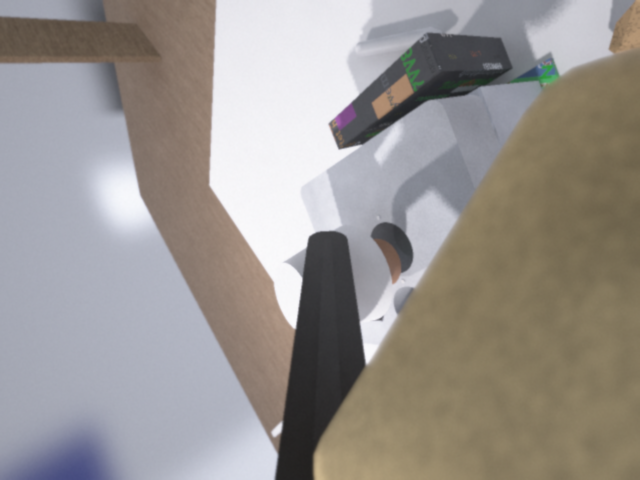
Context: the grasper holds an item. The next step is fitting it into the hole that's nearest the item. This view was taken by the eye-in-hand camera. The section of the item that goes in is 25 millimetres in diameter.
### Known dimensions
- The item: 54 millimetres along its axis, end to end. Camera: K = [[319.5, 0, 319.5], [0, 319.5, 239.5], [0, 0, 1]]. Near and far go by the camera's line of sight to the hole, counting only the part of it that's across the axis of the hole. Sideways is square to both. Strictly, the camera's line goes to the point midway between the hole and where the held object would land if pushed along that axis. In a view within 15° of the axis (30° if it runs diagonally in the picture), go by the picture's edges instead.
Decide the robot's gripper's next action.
Swing the item's rear end 4.8 degrees toward the bottom of the picture, pivoting on its tip. Shift the item 4 mm toward the top of the picture and 6 mm to the near side. Then guide it straight in.
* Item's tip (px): [382, 261]
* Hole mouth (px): [390, 248]
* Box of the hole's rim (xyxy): [370, 222, 413, 273]
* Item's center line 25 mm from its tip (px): [345, 276]
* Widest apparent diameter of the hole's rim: 55 px
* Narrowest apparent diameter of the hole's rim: 38 px
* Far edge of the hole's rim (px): [374, 256]
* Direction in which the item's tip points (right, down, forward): [0.80, -0.24, 0.55]
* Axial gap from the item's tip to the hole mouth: 4 mm
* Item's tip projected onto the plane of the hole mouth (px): [387, 259]
